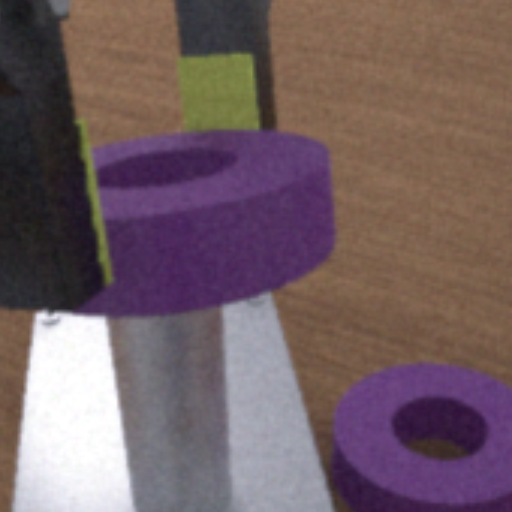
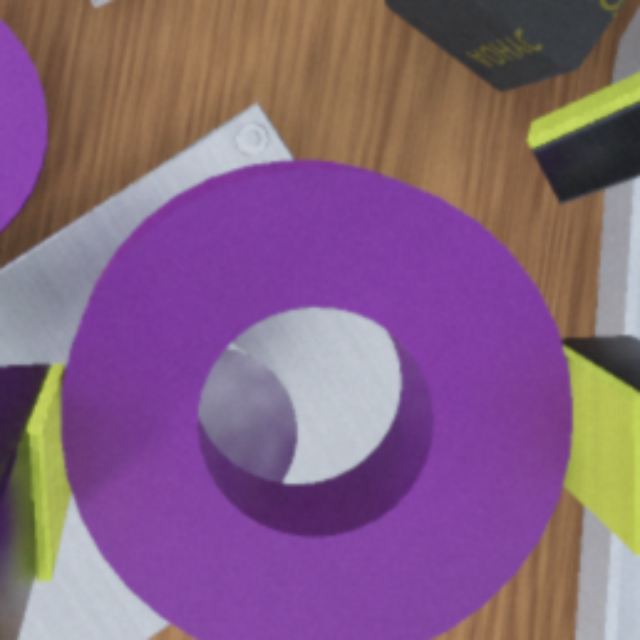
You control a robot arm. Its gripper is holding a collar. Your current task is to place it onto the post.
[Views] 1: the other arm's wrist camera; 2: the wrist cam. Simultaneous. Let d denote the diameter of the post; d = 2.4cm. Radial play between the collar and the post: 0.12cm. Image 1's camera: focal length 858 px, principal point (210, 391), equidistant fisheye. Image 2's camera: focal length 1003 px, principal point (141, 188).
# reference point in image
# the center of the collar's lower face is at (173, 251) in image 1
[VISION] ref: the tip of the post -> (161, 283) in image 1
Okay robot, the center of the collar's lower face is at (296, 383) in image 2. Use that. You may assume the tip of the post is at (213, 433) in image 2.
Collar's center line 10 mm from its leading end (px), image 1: (166, 198)
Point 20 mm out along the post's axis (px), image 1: (152, 191)
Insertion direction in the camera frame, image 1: [0.05, 0.79, 0.61]
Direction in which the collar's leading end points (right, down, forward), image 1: [0.12, 0.87, 0.48]
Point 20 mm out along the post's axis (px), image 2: (240, 467)
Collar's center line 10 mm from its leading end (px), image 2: (308, 408)
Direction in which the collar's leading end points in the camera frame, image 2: [0.02, -0.09, 1.00]
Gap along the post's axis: 13.3 mm
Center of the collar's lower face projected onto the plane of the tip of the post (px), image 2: (273, 368)
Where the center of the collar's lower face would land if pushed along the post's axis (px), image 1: (178, 314)
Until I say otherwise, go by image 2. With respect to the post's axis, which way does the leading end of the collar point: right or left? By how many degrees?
6 deg right
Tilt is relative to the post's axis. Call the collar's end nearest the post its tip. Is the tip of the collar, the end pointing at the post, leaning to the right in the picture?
Yes
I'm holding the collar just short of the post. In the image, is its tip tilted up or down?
Up
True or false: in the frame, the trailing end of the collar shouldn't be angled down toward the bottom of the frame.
True
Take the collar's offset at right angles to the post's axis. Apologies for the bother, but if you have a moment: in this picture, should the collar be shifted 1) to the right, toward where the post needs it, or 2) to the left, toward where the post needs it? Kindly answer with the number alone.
2
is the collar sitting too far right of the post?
yes
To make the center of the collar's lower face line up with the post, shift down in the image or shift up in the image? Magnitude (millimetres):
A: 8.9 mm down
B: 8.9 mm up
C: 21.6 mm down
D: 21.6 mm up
A
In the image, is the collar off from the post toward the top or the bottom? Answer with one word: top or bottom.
top
